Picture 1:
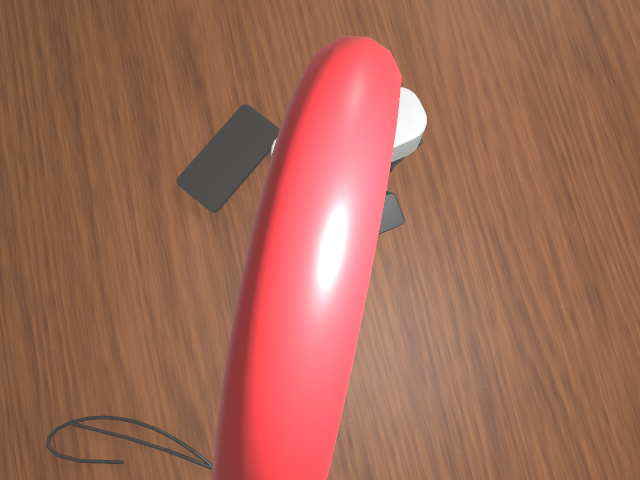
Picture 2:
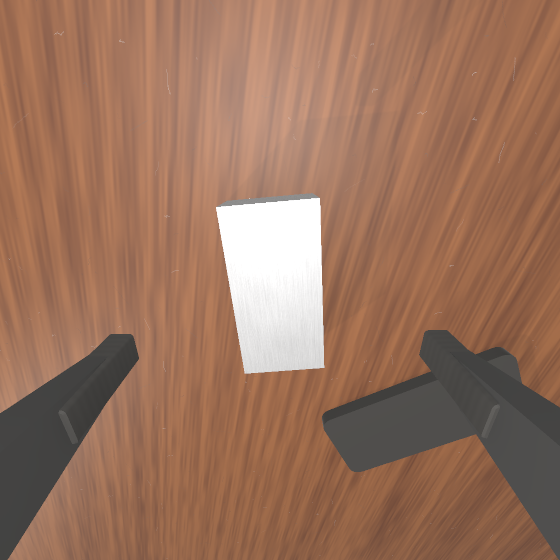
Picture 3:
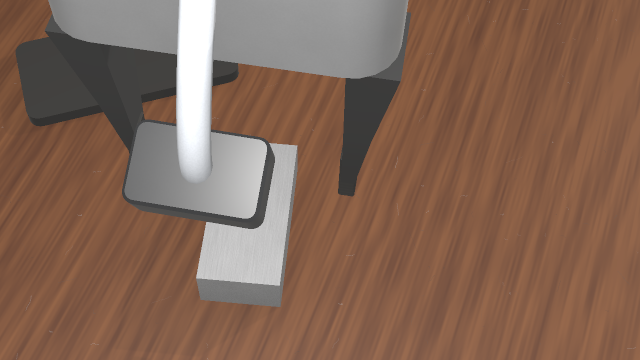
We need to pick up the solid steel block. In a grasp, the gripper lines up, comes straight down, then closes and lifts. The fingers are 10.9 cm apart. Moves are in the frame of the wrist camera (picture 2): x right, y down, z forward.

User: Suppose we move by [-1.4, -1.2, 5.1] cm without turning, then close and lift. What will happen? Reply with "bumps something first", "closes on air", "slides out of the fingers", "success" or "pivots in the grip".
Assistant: success
